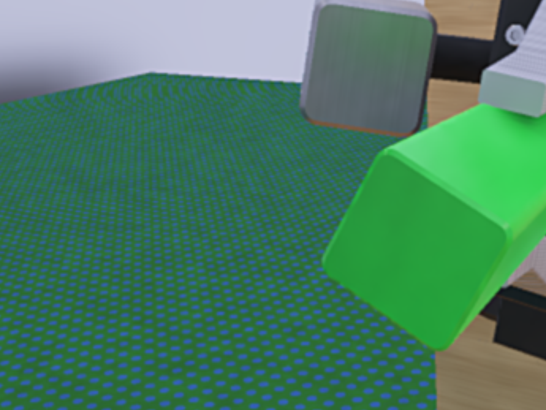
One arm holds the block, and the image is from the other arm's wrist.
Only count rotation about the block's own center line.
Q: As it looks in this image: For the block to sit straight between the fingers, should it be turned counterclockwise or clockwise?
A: Counterclockwise
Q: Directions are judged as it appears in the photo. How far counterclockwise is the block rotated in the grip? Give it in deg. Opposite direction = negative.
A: -19
